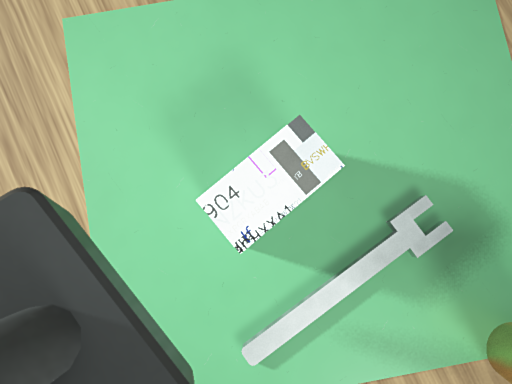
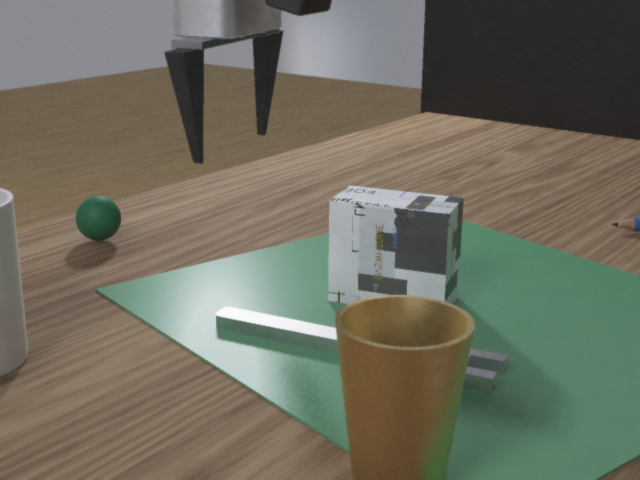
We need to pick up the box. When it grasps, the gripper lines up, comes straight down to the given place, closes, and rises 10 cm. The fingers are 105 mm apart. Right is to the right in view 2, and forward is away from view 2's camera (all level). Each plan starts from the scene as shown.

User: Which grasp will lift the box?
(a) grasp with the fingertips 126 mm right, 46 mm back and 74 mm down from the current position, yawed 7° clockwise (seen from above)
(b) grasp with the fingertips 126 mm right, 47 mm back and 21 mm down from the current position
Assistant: (a)
